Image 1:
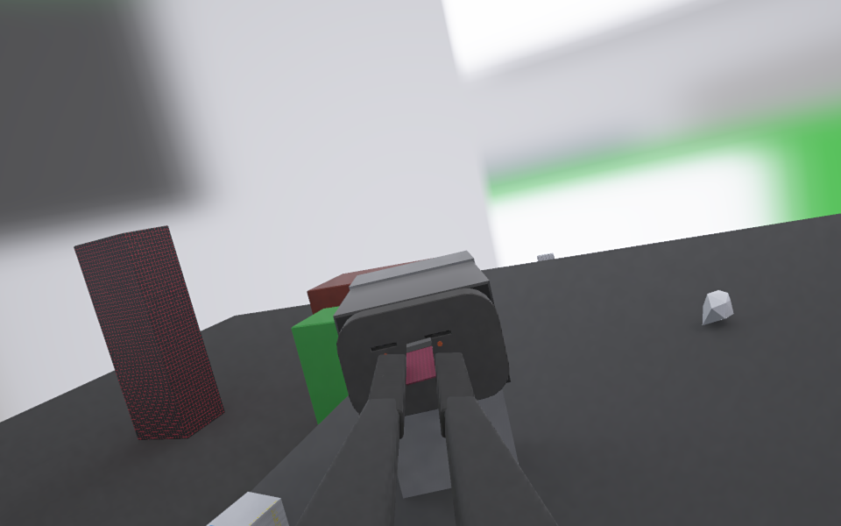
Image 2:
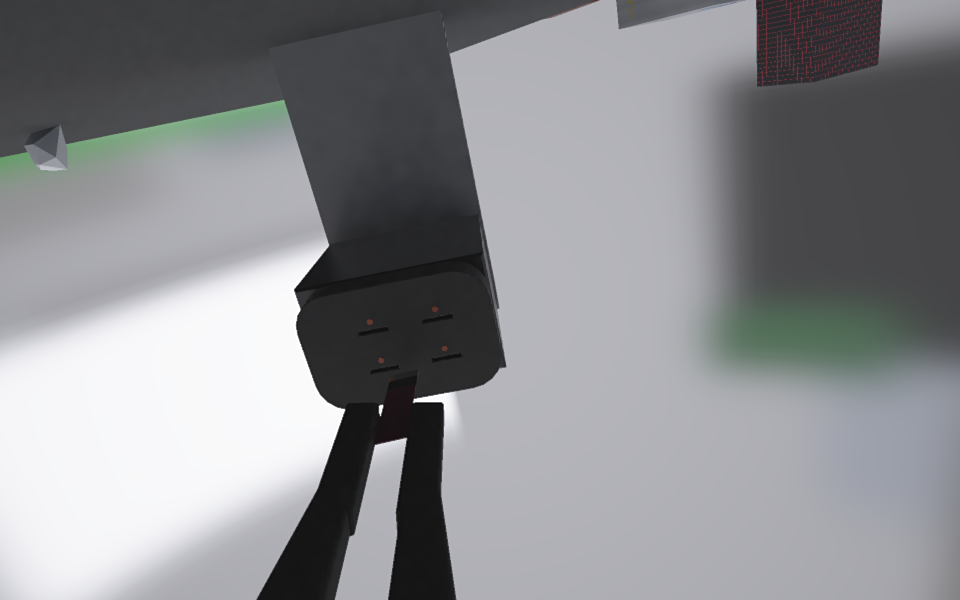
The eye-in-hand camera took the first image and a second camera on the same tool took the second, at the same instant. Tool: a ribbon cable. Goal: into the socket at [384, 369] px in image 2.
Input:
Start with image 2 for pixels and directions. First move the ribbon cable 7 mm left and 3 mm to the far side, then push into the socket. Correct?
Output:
No. Turn the ribbon cable 3° clockwise, as seen from its rear end. Then make that move, and guide it straight in.
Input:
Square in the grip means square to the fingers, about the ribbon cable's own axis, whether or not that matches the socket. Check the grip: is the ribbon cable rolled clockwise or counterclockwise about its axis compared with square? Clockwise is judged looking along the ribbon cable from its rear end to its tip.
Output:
Counterclockwise
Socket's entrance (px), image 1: (437, 334)
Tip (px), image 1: (418, 341)
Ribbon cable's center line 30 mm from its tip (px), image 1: (420, 370)
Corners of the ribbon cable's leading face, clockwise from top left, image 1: (406, 344), (430, 337), (431, 339), (407, 346)
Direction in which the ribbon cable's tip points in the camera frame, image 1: [-0.02, -0.15, 0.99]
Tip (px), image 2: (405, 373)
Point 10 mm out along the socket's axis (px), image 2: (380, 384)
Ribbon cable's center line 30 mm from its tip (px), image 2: (393, 423)
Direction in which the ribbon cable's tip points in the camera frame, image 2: [-0.01, -0.35, 0.94]
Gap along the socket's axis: 5 mm
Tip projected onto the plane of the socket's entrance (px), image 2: (406, 366)
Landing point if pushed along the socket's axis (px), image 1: (418, 338)
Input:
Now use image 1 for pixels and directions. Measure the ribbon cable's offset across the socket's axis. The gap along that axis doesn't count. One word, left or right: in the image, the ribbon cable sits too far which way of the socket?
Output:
left
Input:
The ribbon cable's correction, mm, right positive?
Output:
8 mm
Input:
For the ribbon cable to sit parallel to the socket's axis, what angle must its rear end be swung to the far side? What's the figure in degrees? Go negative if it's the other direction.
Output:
-1
